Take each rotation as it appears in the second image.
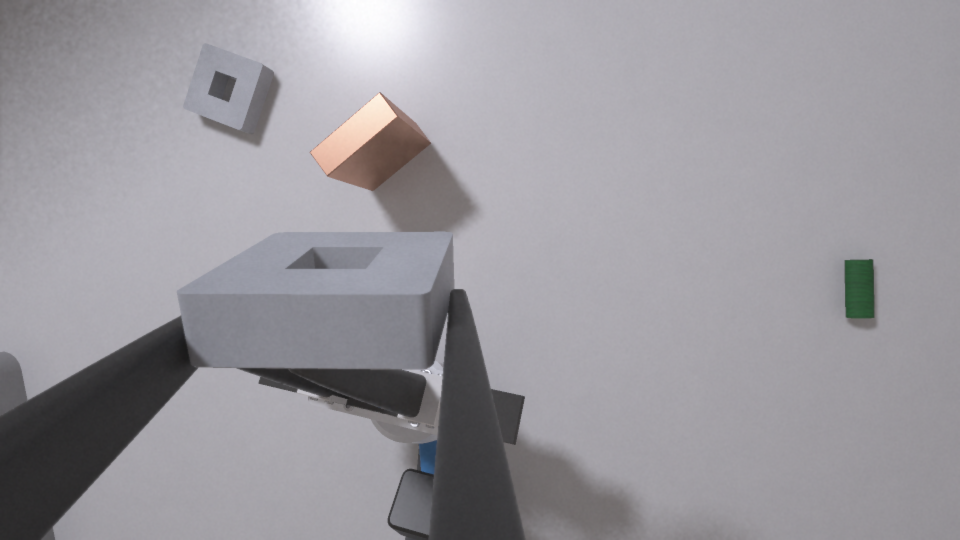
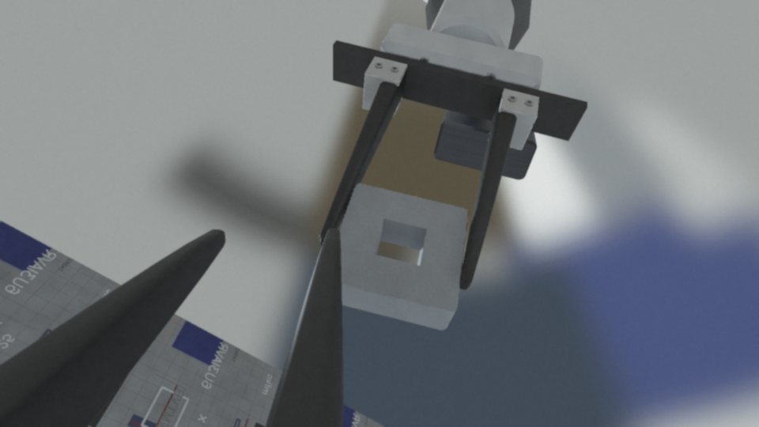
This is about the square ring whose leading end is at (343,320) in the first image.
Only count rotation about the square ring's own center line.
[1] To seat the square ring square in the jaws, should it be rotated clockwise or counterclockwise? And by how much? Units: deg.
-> Clockwise, 4°
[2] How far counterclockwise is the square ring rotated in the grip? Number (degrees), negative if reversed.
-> 4
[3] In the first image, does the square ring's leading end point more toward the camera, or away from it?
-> Away
